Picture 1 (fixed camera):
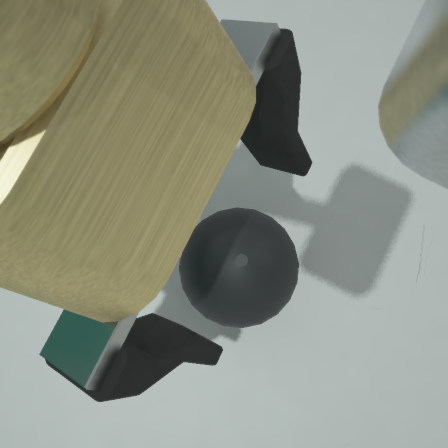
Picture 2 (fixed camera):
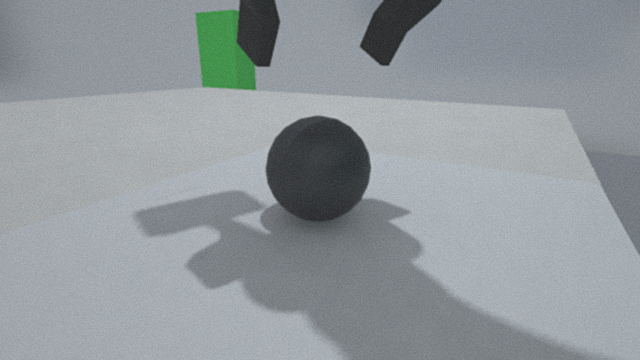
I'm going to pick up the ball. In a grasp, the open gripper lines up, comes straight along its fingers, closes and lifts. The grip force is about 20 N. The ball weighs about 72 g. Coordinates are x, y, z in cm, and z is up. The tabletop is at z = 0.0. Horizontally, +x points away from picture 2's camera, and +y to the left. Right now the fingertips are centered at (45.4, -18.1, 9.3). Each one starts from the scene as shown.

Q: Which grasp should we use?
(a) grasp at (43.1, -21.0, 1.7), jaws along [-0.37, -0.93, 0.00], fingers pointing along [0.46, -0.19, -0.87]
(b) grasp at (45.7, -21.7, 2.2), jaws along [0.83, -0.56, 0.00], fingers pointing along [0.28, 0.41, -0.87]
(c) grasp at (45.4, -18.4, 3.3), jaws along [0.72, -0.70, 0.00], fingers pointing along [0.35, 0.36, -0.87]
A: (c)

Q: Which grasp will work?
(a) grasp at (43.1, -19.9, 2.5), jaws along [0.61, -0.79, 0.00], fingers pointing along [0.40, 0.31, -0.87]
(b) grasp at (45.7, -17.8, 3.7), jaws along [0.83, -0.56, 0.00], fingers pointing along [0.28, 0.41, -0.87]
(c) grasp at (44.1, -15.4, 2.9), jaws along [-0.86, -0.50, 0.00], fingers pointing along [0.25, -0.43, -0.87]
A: (b)

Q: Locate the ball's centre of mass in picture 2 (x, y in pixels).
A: (318, 168)
